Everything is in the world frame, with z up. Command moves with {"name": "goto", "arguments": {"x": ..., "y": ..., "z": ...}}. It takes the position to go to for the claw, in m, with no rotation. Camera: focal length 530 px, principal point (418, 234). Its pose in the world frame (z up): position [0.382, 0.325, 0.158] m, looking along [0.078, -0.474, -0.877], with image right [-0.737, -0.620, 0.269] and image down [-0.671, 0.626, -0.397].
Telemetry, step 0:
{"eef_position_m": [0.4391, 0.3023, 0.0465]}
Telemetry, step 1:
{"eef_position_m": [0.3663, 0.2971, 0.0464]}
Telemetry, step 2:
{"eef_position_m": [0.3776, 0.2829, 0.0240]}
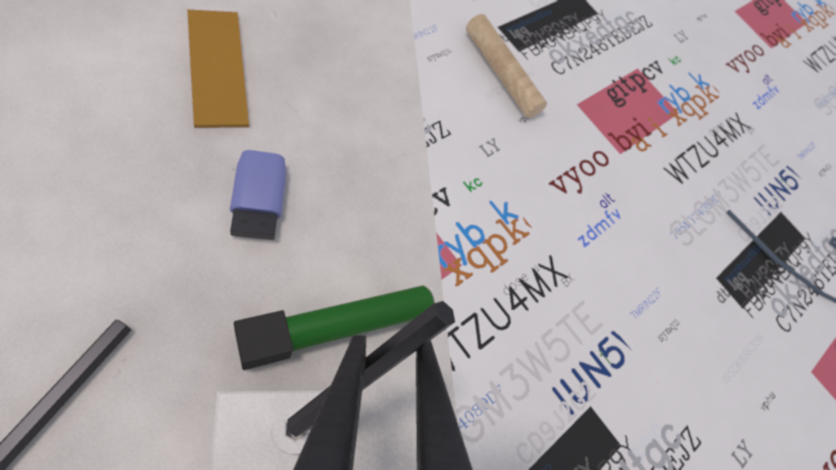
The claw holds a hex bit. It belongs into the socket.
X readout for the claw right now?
0.3776

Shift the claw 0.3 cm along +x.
{"name": "goto", "arguments": {"x": 0.3806, "y": 0.2829, "z": 0.0240}}

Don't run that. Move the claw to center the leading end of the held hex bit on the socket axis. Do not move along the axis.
{"name": "goto", "arguments": {"x": 0.3770, "y": 0.2824, "z": 0.0240}}
